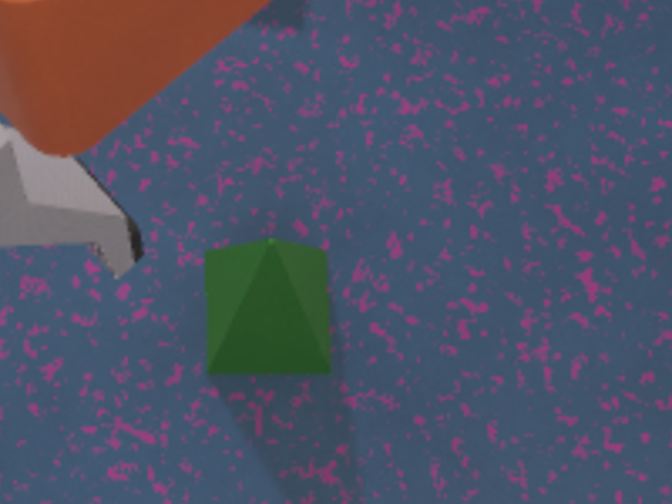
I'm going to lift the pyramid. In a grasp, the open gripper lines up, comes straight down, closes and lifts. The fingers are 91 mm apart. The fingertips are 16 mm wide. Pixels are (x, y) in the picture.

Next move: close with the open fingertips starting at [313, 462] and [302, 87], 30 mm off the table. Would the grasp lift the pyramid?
Yes.
